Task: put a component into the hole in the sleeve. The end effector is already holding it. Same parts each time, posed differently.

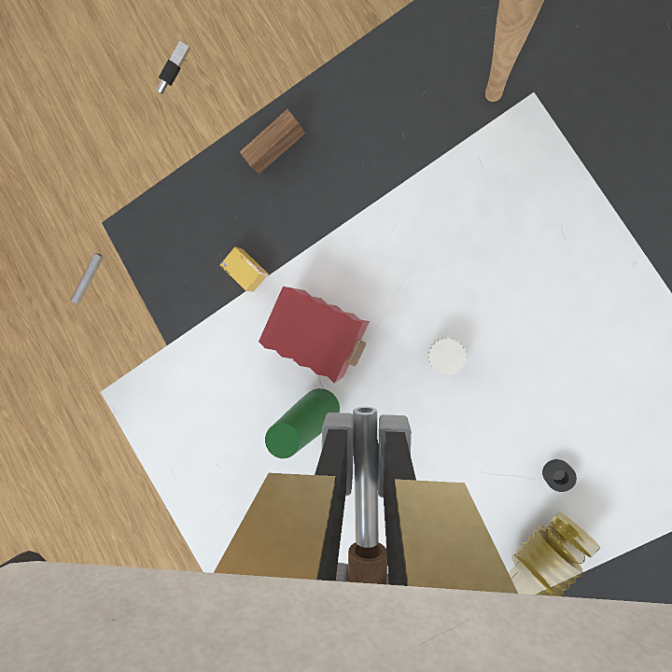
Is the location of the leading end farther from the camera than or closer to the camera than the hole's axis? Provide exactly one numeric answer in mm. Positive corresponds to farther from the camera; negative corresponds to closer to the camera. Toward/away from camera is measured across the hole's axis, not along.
0

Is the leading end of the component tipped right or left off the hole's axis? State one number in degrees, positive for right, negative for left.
1

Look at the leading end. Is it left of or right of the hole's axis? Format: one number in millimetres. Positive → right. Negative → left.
0

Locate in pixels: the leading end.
(367, 540)

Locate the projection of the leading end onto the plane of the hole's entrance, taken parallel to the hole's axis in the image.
(367, 550)

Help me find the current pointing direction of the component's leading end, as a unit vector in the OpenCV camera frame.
[0.02, 0.99, 0.16]

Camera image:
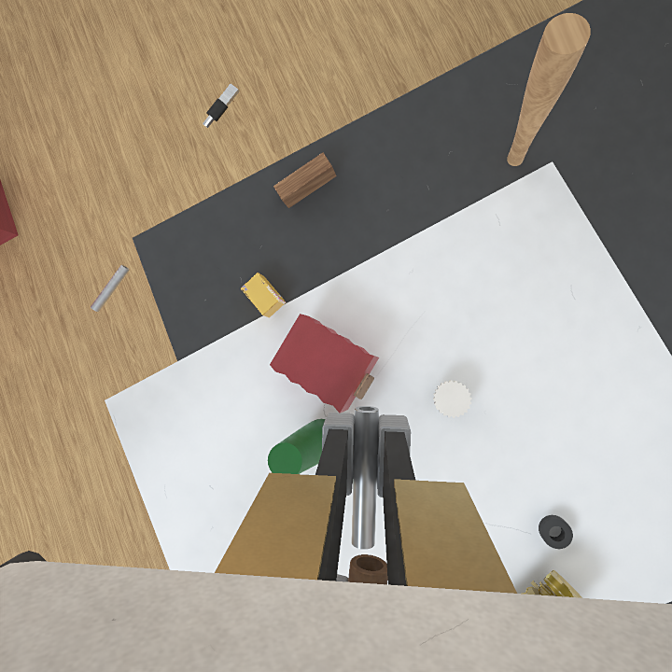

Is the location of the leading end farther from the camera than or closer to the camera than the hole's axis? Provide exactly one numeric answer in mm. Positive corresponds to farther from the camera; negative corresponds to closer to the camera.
-3

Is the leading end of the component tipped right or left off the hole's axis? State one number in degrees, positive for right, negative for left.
4

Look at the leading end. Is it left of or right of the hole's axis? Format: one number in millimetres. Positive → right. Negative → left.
-3

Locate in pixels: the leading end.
(363, 542)

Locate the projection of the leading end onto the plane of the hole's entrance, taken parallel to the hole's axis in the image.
(360, 566)

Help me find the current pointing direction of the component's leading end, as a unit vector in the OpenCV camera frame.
[-0.02, 0.99, 0.10]

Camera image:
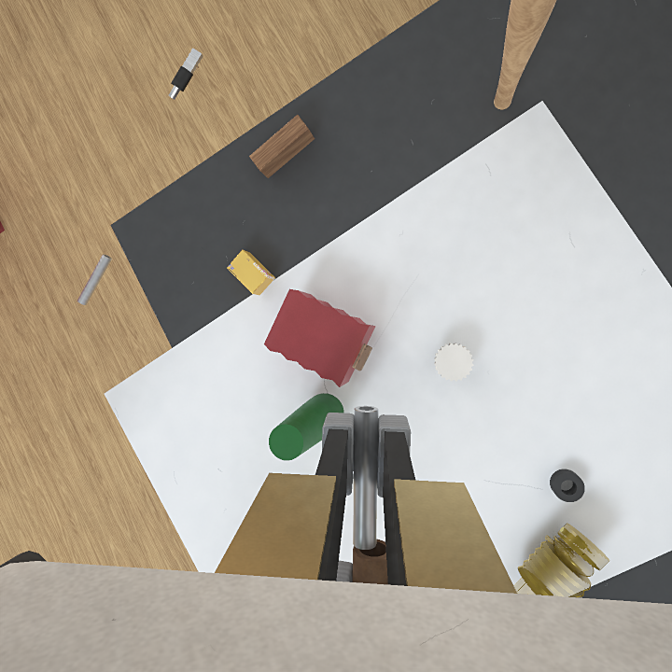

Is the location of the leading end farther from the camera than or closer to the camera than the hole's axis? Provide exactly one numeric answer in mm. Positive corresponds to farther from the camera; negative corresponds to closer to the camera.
1

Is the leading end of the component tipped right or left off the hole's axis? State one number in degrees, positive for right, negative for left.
0

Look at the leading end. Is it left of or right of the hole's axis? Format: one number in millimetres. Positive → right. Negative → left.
-3

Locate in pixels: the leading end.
(364, 543)

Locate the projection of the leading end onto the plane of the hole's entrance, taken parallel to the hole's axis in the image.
(364, 546)

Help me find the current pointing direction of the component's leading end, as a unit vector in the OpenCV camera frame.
[-0.01, 1.00, 0.09]

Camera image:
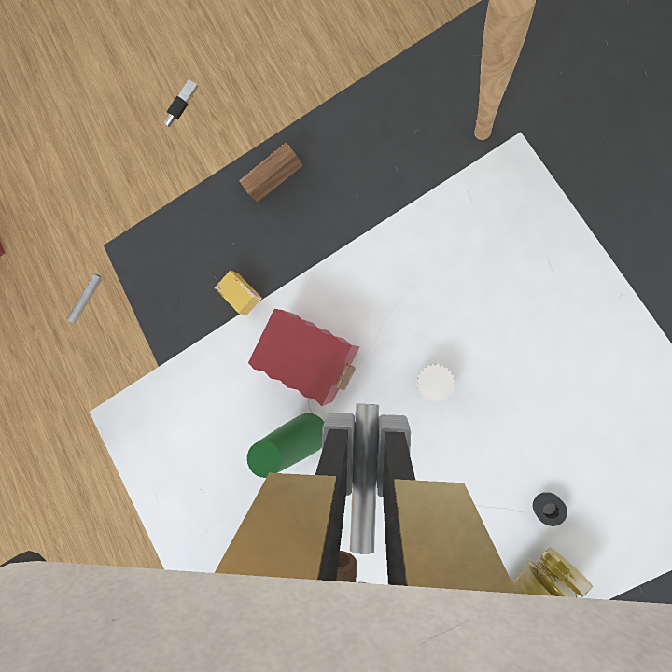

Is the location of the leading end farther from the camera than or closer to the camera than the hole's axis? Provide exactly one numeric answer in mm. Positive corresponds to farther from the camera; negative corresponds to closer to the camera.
-6

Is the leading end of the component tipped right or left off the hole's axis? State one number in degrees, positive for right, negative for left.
-1

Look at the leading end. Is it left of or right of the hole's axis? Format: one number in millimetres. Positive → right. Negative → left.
9

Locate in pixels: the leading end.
(362, 550)

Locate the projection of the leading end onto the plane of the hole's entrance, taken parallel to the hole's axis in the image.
(361, 570)

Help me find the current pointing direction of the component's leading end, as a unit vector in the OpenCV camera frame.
[-0.05, 0.99, -0.16]

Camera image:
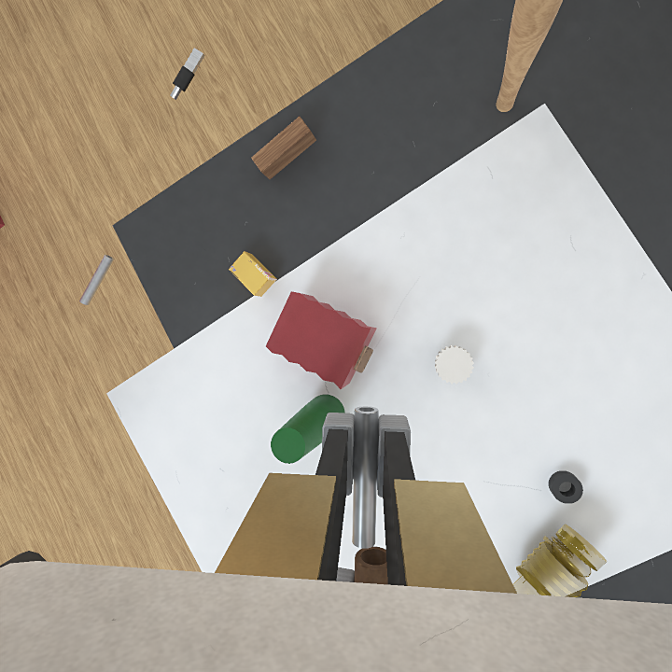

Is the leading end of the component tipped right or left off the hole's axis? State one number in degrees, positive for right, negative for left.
0

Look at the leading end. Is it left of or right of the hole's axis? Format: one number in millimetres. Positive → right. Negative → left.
-4

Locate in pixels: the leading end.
(363, 541)

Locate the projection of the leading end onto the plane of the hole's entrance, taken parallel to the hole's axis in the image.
(363, 556)

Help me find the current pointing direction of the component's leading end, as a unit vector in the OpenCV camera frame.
[-0.01, 0.99, 0.13]

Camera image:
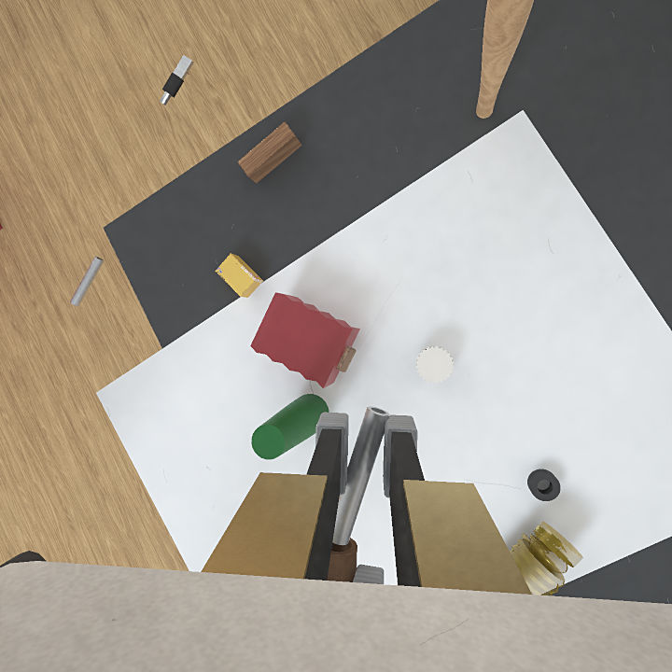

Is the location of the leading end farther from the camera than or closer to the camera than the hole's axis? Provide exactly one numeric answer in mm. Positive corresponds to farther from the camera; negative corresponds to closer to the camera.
-7

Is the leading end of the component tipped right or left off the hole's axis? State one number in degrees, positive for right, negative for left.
-16

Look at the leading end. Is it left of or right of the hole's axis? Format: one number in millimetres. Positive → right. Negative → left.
0

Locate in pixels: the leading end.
(337, 537)

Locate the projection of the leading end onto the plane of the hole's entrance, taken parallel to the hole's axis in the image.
(337, 554)

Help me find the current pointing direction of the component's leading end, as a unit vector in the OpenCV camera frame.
[-0.29, 0.95, 0.12]

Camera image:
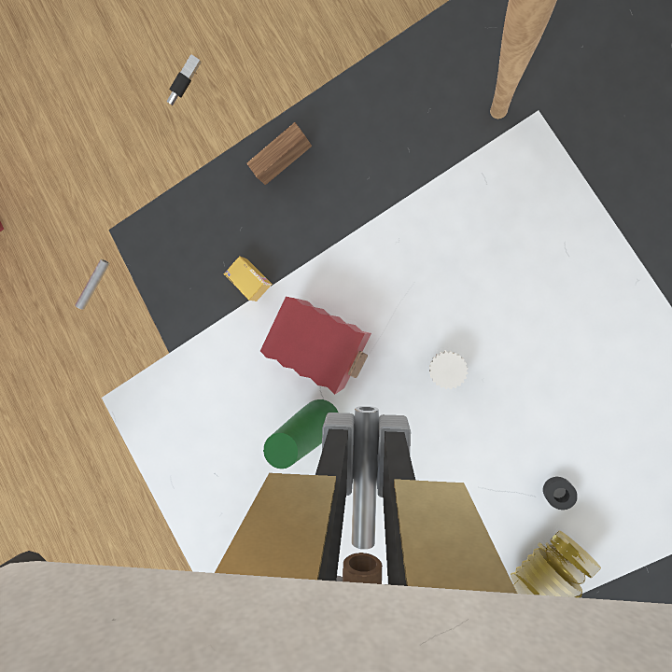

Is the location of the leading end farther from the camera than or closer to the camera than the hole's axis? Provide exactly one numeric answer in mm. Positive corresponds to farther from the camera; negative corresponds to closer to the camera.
0

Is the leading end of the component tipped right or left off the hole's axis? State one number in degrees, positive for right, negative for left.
0

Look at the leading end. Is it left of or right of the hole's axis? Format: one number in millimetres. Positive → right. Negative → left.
0

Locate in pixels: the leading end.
(363, 542)

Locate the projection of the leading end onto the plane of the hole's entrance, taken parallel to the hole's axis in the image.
(362, 563)

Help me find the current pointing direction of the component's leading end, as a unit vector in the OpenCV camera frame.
[-0.02, 0.99, 0.10]
